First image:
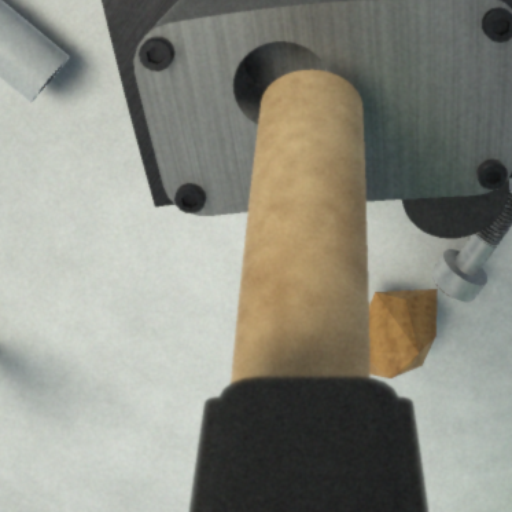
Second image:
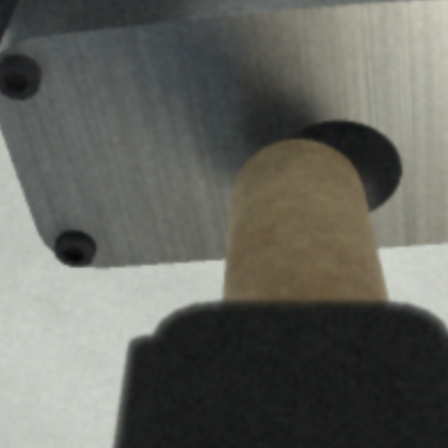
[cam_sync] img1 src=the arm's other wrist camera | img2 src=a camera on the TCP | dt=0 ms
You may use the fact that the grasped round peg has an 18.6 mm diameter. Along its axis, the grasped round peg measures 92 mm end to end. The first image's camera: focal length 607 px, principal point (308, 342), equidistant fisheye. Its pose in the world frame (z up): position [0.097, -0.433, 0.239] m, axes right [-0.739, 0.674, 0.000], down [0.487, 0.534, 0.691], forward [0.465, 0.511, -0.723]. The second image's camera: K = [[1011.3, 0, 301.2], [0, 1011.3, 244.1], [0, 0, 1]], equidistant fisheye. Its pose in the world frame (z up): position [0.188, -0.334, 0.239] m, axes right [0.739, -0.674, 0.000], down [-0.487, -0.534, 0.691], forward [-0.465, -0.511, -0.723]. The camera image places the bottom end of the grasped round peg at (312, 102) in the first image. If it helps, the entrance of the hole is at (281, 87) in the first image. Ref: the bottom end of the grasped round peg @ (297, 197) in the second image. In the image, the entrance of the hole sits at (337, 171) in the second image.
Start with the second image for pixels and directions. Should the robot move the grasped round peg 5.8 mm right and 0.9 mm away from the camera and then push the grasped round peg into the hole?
No. Tilt the grasped round peg's tail end 2° left and 19° away from the camera, pivoting on its tip. Then make that move, and slide it straight in.
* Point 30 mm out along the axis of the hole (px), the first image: (274, 153)
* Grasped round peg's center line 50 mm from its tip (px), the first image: (302, 344)
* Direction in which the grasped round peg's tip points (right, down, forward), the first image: [0.03, -0.89, 0.45]
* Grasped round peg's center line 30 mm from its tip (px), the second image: (304, 294)
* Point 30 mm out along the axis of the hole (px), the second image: (343, 325)
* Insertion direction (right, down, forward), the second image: [0.00, -0.69, 0.72]
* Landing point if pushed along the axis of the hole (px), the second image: (297, 168)
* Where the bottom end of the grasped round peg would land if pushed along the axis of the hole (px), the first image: (311, 90)

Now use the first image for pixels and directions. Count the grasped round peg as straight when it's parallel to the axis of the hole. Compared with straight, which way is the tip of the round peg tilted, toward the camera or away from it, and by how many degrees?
Toward the camera, 20°

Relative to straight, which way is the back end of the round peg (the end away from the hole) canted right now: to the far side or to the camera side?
Far side

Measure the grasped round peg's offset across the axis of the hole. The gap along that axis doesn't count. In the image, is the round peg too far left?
No
